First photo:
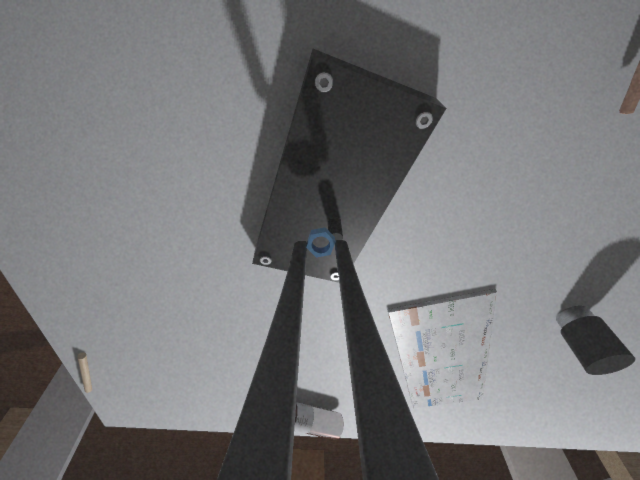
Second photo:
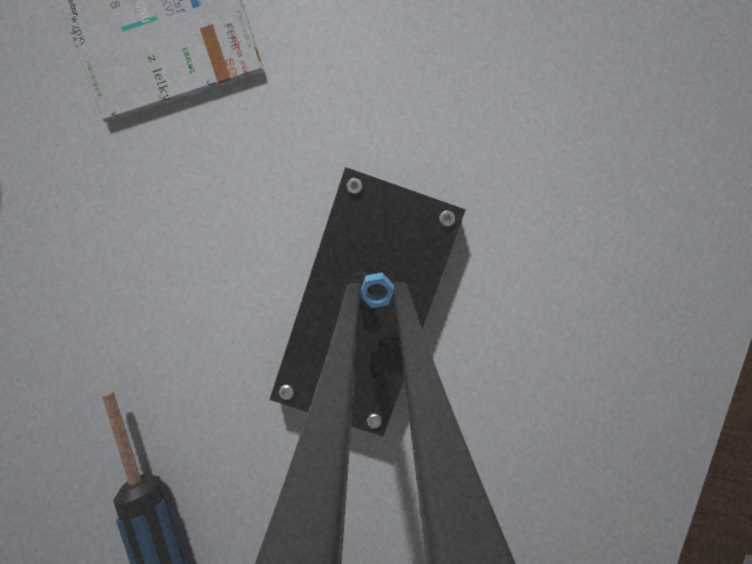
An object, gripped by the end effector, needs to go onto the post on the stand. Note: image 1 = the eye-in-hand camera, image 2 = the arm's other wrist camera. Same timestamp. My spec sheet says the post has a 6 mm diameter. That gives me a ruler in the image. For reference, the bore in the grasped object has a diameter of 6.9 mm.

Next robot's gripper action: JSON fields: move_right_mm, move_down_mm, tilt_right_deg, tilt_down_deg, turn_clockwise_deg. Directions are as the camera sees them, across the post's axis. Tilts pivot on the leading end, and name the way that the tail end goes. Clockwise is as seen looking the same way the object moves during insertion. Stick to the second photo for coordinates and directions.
{"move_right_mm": -6.1, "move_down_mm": -1.6, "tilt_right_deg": -1, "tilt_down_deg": -18, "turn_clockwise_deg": 0}
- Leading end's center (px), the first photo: x=320, y=239
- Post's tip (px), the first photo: x=335, y=238
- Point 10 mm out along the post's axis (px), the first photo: x=337, y=255
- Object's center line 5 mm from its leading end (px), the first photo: x=320, y=244
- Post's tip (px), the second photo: x=358, y=281
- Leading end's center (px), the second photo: x=376, y=286
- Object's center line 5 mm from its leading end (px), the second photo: x=377, y=293
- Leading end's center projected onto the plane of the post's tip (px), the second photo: x=376, y=286
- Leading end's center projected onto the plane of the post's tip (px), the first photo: x=320, y=235
